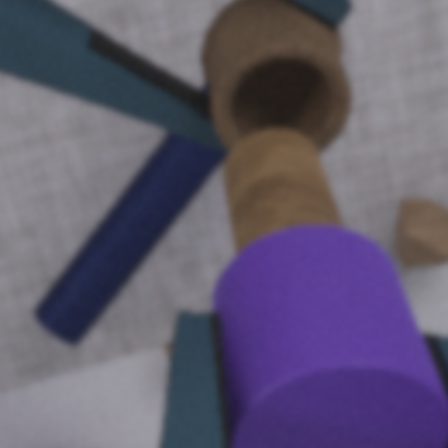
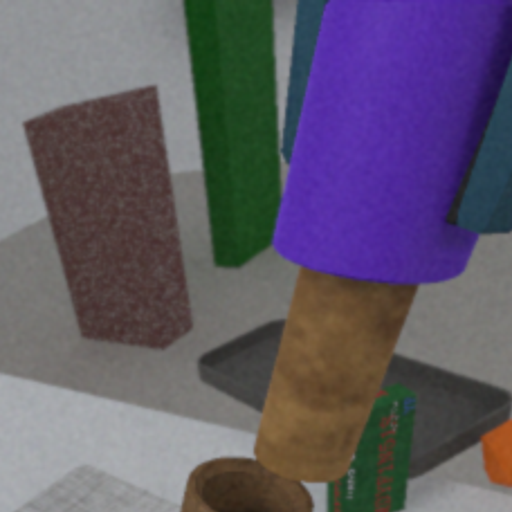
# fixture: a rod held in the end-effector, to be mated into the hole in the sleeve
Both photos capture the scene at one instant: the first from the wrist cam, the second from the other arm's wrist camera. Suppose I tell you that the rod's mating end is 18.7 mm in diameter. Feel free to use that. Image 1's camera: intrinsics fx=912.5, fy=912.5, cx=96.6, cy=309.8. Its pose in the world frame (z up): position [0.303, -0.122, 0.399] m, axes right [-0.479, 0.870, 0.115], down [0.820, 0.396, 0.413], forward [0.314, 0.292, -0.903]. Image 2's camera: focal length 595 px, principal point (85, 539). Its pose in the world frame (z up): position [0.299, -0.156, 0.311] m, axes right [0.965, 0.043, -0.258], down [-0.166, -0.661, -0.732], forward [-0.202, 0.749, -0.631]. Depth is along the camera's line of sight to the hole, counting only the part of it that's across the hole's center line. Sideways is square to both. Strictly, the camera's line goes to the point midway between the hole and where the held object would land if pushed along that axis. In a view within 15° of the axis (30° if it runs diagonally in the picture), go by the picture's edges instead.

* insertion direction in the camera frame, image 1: [0.05, -0.66, 0.75]
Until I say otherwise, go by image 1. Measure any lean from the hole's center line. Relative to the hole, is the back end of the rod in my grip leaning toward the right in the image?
Yes
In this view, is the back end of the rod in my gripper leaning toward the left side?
No
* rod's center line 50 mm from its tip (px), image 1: (316, 351)
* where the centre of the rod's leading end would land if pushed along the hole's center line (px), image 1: (268, 152)
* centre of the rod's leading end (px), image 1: (271, 172)
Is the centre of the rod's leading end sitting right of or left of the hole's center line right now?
left
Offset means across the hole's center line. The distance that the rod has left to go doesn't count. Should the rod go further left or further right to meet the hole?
right
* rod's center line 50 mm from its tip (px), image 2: (392, 167)
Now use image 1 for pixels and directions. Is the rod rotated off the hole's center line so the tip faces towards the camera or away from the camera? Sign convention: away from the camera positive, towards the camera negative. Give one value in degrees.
0
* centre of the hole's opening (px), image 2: (250, 491)
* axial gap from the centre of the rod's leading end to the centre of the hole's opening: 7.2 mm
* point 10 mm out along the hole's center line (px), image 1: (288, 137)
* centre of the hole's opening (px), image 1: (282, 109)
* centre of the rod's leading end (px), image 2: (300, 456)
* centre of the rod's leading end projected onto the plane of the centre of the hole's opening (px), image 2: (289, 485)
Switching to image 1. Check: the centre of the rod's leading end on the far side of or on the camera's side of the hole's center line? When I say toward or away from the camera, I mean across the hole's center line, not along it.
far side
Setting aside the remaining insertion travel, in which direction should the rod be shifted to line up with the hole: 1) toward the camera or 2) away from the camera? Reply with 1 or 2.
1
